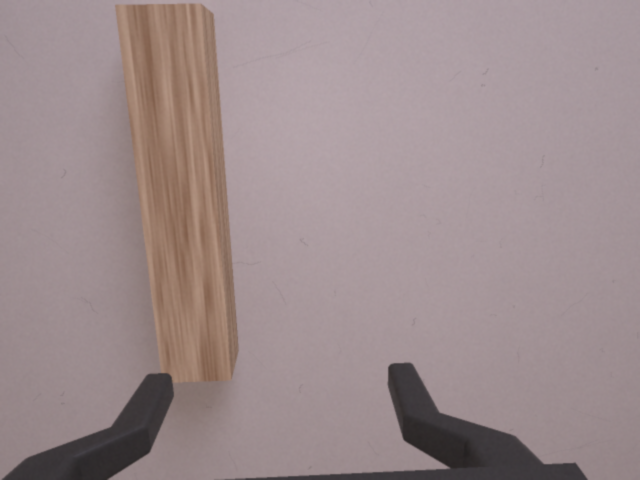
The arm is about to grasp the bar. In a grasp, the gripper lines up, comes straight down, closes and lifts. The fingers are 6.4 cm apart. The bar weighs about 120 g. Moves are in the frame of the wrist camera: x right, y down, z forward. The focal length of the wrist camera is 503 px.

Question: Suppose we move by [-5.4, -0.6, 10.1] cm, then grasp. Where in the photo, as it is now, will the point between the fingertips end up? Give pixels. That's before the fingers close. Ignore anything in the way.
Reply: [188, 311]

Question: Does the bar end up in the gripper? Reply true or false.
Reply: true
